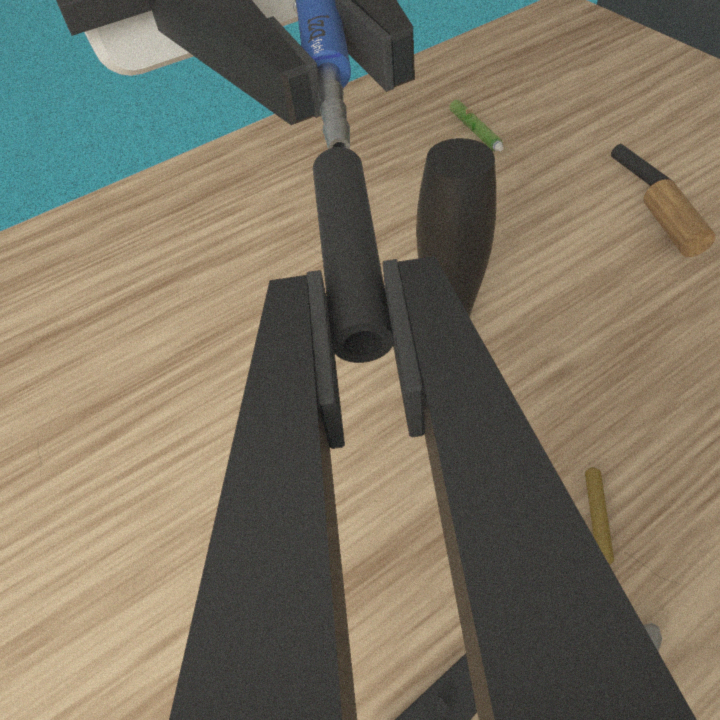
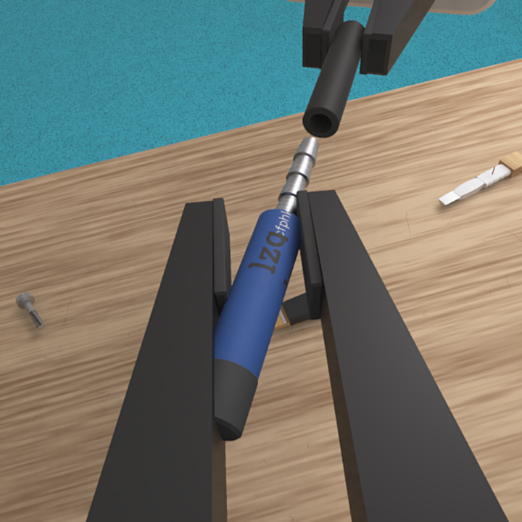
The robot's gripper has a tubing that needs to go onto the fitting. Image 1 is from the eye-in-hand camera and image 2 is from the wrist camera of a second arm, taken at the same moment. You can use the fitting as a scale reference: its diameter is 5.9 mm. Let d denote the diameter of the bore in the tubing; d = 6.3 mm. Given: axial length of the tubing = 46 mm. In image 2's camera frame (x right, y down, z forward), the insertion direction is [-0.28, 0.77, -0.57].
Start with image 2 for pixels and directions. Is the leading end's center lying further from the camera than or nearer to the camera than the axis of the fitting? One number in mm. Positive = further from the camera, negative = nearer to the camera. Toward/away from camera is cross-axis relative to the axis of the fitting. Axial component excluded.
-1.1
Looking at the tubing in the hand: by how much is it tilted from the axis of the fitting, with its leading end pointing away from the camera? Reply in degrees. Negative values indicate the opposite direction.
0
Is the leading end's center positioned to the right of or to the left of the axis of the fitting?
right
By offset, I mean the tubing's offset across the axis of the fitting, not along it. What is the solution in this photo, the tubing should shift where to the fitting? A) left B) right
A
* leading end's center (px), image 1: x=337, y=167
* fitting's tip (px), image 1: x=339, y=147
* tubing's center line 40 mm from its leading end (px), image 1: x=359, y=315
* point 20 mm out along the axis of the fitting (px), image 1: x=348, y=210
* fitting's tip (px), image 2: x=310, y=144
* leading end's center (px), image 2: x=320, y=123
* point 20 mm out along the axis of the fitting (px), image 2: x=326, y=99
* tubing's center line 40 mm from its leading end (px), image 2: x=347, y=45
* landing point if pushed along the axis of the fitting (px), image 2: x=313, y=141
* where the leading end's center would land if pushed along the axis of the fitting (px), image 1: x=334, y=145
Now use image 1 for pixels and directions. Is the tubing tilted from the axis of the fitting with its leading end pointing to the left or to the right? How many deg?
0°
